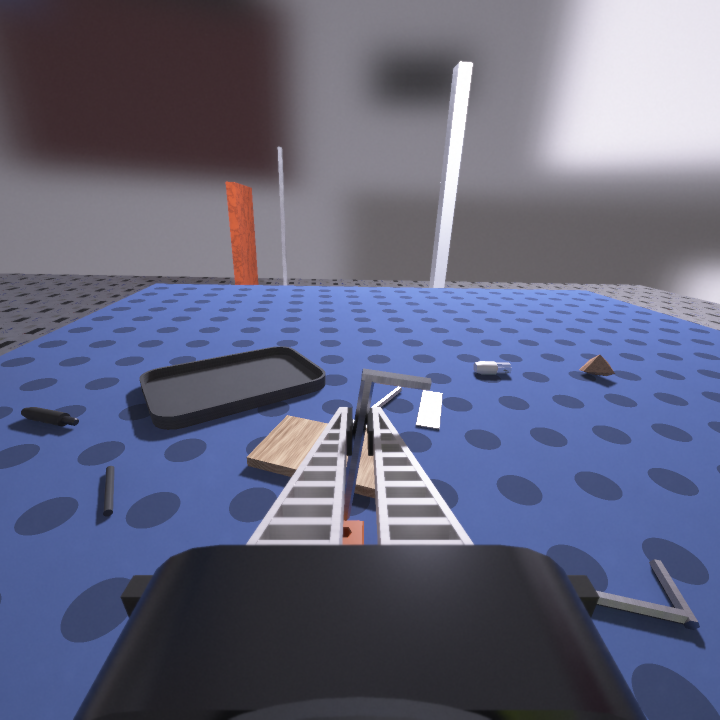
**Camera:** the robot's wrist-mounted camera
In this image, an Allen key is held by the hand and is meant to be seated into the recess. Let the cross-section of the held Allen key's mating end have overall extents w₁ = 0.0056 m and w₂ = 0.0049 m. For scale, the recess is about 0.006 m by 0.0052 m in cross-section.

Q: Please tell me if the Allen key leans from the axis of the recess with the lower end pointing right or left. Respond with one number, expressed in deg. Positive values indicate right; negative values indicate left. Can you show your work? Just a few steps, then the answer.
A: Lower end at [343, 517]
50 mm back along its center line: [360, 425]
If it were straight, that would be at [346, 427]
The difference has a component of 14.0 px right
At about 2.34 px/mm, that's 14.0 / 2.34 = 6.0 mm
Its rear end leans asin(6.0 / 50) = 7° that way, so its lower end points left
Answer: -7
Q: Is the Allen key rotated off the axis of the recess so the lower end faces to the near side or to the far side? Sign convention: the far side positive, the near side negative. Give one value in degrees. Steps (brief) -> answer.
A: If it were straight, the Allen key would be seen about 44° from end-on
It's seen about 48° from end-on
Its rear end leans 48 - 44 = 4° to the far side, so its lower end points to the near side
Answer: -4
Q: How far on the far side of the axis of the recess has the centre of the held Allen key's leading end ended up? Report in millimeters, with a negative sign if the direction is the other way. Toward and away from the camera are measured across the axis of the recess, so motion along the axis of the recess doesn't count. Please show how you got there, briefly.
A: Lower end at [343, 517], recess at [344, 532]
Gap along the axis ≈ 8.6 mm
Pushed straight in, it lands at [343, 530]
Its miss has a component of 1.5 px to the far side
Scale that way ≈ 1.7 px/mm
Offset = 1.5 / 1.7 = 0.9 mm
Answer: 0.9
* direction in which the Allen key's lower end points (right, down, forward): [-0.16, 0.94, 0.32]
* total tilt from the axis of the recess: 8 deg
